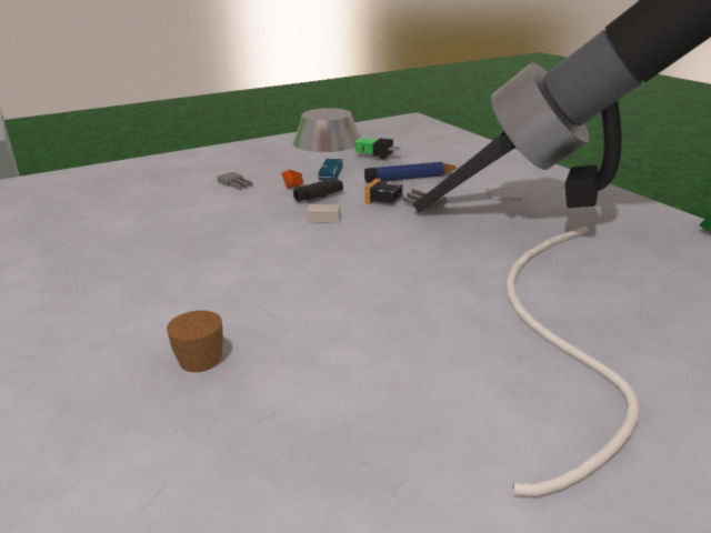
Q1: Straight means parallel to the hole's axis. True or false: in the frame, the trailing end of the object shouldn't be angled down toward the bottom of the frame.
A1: True
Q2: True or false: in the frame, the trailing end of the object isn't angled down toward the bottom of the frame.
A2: False
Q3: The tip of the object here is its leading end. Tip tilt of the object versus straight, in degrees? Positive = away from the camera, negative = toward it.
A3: +18°
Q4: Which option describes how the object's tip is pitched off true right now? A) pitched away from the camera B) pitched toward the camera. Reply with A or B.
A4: A
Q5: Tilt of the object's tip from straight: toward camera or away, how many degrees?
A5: Away, 18°
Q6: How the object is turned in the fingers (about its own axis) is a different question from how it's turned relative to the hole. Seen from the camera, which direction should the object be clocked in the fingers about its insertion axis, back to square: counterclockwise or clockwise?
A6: clockwise
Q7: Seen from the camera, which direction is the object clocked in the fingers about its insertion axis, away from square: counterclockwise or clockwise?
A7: counterclockwise
